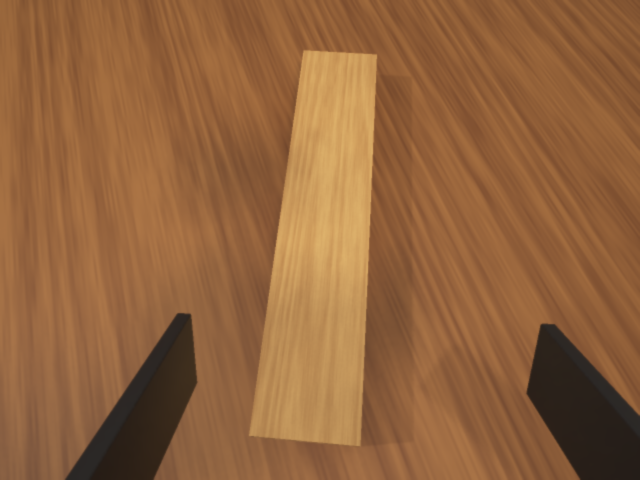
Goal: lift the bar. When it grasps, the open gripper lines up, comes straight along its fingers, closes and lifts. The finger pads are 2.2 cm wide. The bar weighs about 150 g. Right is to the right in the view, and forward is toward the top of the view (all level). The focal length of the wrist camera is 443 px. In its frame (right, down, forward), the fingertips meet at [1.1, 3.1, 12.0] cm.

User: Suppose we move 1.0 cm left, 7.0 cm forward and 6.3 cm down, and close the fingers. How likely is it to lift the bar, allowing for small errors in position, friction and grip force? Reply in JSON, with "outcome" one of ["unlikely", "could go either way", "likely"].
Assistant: {"outcome": "could go either way"}

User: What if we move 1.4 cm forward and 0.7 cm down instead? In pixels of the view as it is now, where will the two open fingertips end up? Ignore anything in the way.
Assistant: [207, 305] and [511, 314]

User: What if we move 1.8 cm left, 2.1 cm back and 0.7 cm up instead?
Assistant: [101, 431] and [483, 444]
